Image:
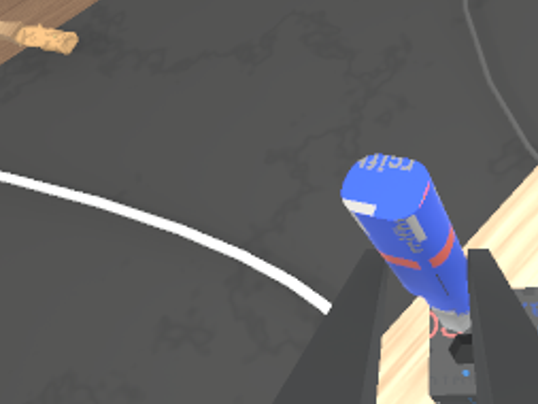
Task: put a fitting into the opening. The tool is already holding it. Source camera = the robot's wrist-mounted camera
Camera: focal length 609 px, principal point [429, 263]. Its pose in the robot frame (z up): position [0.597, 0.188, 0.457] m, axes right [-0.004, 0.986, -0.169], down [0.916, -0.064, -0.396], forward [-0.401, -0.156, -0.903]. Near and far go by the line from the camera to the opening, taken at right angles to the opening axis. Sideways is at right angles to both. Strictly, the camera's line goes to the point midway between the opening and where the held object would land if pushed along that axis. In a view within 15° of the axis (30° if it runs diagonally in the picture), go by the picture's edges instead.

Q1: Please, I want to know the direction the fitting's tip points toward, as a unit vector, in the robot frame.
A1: [0.02, 0.07, -1.00]
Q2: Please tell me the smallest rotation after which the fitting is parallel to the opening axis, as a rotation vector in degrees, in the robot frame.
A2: [-4, 1, 0]
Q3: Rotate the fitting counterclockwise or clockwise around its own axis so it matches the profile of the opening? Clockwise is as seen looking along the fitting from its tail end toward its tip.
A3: Counterclockwise
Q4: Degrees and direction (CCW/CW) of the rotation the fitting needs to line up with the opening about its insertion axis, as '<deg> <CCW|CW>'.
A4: 19 CCW
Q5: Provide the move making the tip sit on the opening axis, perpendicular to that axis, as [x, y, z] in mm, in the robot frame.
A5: [0.5, -1.9, 0.0]
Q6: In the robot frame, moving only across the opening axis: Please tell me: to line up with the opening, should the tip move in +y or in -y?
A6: -y
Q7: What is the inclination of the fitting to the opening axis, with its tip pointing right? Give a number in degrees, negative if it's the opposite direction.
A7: +3
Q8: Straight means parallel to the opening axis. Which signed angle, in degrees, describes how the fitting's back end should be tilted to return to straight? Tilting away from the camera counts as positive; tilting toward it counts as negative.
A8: -2°
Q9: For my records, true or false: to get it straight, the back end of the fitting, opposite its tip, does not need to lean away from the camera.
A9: True
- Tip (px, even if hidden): [459, 315]
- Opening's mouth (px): [465, 348]
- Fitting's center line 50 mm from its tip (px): [407, 225]
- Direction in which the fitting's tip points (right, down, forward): [0.24, 0.41, 0.88]
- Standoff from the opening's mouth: 30 mm
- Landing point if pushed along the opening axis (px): [471, 346]
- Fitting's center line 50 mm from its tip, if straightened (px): [425, 228]
